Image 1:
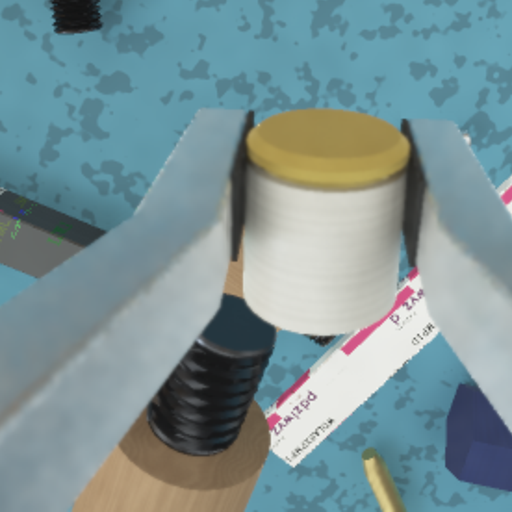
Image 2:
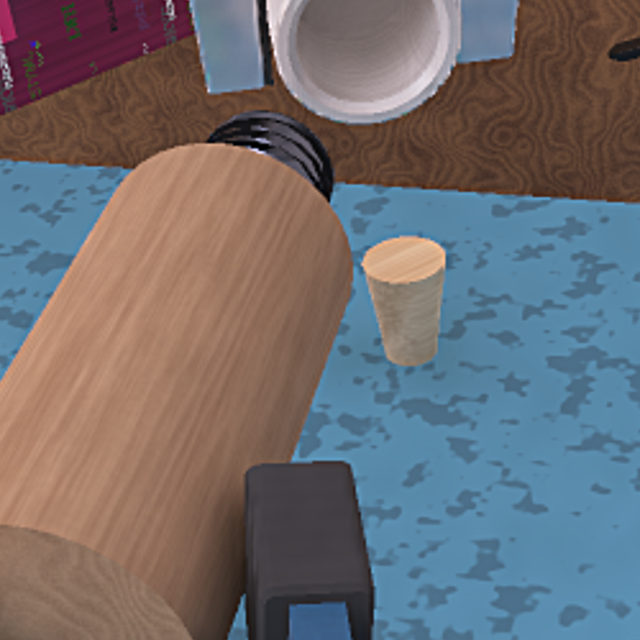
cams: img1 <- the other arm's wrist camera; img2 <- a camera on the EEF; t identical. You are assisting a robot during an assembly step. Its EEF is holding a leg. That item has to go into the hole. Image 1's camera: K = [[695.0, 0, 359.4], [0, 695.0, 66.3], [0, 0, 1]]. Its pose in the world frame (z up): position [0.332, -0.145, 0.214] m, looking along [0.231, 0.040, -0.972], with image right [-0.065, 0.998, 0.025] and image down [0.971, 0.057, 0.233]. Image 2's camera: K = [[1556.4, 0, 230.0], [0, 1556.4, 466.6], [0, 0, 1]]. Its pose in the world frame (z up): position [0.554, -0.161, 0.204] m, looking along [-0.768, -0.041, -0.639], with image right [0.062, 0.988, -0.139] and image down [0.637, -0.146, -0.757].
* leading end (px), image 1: [231, 320]
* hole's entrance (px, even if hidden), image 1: [320, 289]
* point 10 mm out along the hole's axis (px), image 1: [316, 349]
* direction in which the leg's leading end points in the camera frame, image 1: [0.37, -0.91, -0.17]
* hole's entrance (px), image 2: [368, 40]
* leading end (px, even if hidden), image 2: [268, 170]
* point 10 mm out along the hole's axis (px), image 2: [380, 81]
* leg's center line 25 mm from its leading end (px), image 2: [211, 290]
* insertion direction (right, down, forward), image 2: [-0.07, -0.65, 0.75]
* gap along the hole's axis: 11.4 mm
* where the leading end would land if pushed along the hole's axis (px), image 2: [260, 121]
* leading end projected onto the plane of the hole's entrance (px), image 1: [233, 255]
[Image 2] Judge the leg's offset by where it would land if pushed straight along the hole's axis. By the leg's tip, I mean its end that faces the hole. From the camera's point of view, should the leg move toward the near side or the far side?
Toward the near side.
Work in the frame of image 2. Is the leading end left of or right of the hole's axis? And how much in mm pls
14.3 mm left
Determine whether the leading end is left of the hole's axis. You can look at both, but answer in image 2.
yes
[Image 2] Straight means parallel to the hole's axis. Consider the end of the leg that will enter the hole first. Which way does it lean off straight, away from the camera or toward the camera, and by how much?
Away from the camera, 5°
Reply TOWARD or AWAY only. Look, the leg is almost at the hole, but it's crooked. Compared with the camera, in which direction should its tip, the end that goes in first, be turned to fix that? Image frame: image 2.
TOWARD
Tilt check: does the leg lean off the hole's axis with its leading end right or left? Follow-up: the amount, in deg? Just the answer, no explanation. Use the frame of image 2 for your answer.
17 degrees right
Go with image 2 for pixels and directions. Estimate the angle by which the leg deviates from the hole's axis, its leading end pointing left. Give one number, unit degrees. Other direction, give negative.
-17
